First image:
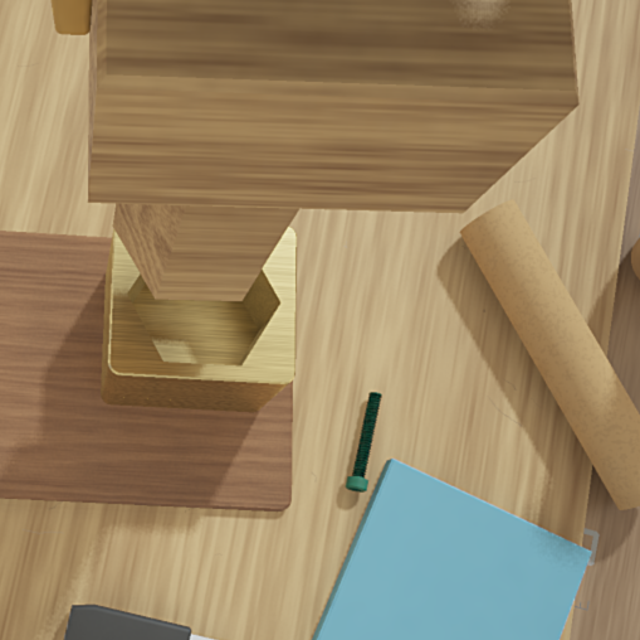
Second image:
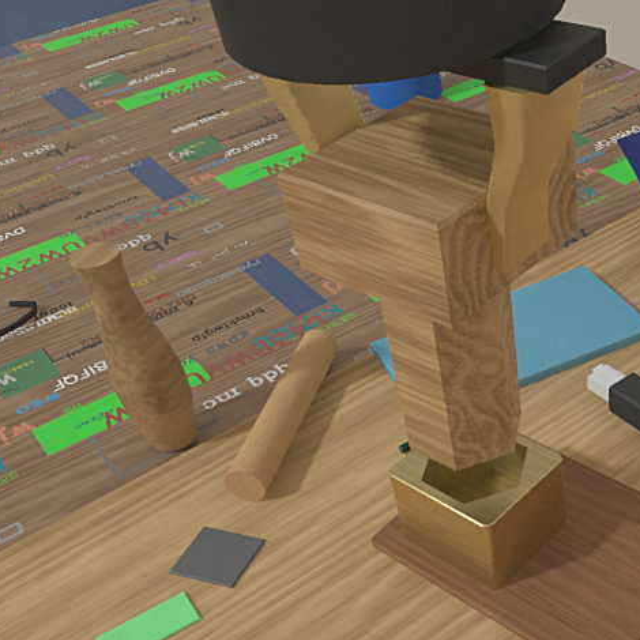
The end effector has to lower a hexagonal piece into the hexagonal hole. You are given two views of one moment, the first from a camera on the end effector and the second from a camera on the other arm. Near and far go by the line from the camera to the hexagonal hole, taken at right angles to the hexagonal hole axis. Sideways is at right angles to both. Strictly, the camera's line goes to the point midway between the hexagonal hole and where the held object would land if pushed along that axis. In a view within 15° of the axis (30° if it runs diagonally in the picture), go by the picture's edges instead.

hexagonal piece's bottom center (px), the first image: (198, 228)
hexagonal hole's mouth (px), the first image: (204, 298)
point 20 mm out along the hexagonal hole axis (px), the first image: (220, 267)
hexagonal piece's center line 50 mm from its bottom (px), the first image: (247, 100)
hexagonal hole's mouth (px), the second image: (475, 464)
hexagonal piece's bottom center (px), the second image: (466, 430)
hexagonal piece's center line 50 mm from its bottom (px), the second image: (447, 301)
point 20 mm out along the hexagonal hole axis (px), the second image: (468, 421)
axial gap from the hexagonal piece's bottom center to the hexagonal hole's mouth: 24 mm
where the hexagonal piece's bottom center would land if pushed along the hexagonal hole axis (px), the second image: (474, 482)
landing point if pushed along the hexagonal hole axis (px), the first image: (181, 269)
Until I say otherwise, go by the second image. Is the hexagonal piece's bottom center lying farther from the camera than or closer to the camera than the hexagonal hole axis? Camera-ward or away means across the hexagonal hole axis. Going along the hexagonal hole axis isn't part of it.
closer
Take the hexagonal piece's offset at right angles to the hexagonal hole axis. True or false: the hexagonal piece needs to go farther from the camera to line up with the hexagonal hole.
True
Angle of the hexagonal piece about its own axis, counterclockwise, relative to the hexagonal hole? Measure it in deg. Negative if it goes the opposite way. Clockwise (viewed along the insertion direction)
2
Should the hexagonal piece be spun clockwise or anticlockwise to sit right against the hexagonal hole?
clockwise
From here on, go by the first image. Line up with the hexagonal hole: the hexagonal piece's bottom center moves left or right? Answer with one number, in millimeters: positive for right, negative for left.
8
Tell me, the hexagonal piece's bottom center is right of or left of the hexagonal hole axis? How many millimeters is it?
left, 8 mm
